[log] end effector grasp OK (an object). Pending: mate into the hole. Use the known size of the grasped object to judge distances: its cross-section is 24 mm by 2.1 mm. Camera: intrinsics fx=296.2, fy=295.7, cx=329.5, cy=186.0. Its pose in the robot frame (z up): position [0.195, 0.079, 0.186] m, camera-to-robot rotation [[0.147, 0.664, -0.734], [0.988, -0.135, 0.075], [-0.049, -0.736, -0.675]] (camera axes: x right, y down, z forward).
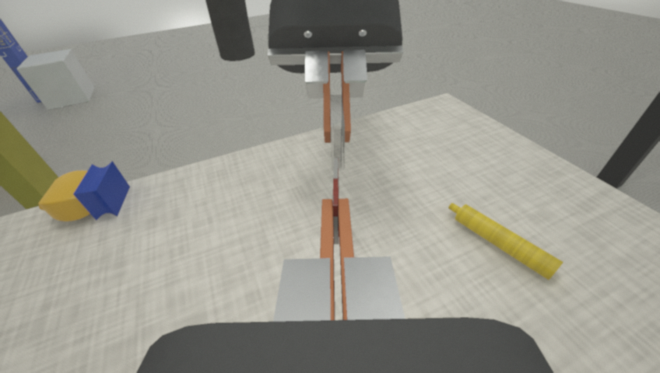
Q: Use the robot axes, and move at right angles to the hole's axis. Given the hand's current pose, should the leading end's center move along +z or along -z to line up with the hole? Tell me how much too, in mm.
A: -z, 2.3 mm

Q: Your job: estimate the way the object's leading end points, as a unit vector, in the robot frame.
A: [-0.98, 0.17, -0.04]

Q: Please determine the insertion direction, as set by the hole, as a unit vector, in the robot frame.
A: [-0.99, 0.14, -0.07]

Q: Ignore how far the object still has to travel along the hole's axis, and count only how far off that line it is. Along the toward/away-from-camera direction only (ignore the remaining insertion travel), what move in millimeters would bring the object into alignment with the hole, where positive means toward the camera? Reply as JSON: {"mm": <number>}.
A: {"mm": -2.3}

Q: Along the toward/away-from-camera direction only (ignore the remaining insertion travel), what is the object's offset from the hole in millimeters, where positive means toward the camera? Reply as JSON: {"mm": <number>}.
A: {"mm": 2.3}

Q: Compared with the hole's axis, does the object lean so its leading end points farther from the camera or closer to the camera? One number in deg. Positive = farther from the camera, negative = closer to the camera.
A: -1

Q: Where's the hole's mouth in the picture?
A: (337, 149)

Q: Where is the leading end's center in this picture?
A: (336, 177)

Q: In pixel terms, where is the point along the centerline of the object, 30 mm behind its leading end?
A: (335, 222)

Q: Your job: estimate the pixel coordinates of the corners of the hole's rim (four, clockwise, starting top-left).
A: (333, 129), (341, 129), (341, 168), (334, 168)

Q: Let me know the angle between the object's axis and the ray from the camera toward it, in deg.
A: 38°

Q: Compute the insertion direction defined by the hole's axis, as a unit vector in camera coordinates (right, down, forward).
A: [0.00, -0.62, 0.78]

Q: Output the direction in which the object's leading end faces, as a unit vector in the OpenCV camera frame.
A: [0.03, -0.64, 0.76]

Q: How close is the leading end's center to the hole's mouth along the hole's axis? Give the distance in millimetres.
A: 30.3 mm

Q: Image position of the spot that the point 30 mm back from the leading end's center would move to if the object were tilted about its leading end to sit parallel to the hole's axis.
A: (338, 221)

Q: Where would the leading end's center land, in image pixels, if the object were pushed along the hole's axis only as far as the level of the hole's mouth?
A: (335, 146)
